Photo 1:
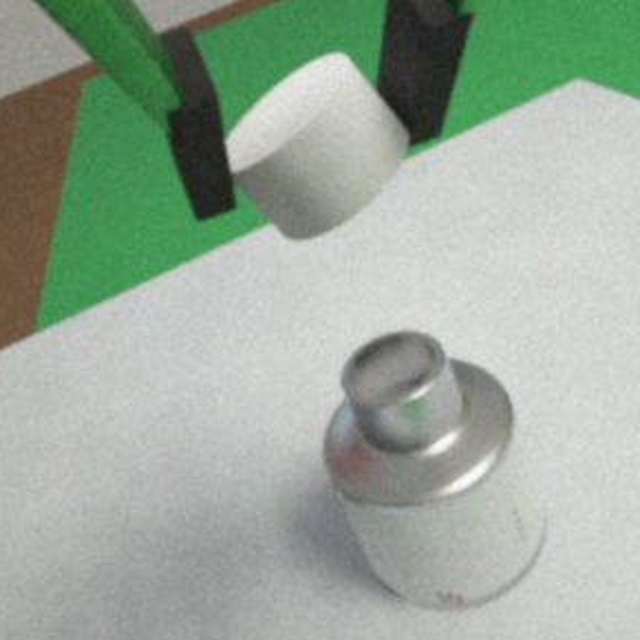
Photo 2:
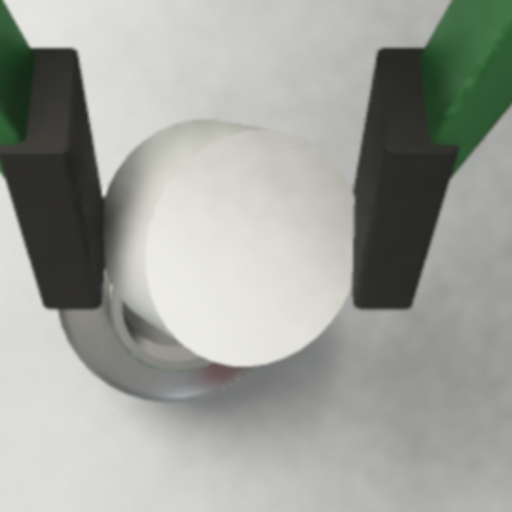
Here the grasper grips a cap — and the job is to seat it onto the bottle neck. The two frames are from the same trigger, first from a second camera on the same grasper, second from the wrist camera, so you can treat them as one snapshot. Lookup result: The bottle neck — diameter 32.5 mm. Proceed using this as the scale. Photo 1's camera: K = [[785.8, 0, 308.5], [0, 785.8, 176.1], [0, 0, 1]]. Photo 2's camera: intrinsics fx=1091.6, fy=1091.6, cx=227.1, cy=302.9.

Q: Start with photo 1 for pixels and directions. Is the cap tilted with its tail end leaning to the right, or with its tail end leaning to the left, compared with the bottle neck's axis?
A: Left

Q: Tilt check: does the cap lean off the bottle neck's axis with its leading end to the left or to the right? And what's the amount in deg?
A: 19° right

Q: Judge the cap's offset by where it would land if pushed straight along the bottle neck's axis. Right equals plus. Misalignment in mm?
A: 5.4 mm

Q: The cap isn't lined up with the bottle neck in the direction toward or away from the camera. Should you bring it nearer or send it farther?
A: Farther

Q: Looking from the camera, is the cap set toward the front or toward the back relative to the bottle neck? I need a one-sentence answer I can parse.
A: It is set toward the front.
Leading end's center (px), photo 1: [342, 180]
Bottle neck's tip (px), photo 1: [391, 365]
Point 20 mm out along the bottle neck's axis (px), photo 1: [370, 312]
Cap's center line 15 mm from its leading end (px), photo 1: [301, 133]
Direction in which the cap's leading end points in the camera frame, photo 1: [0.63, 0.69, 0.37]
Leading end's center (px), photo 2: [200, 227]
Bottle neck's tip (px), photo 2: [177, 307]
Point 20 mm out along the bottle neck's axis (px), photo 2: [183, 322]
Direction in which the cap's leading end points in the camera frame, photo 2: [-0.42, -0.22, 0.88]
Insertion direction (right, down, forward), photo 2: [-0.11, -0.17, 0.98]
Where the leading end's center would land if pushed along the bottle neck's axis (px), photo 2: [174, 196]
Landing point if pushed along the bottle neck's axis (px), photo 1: [432, 417]
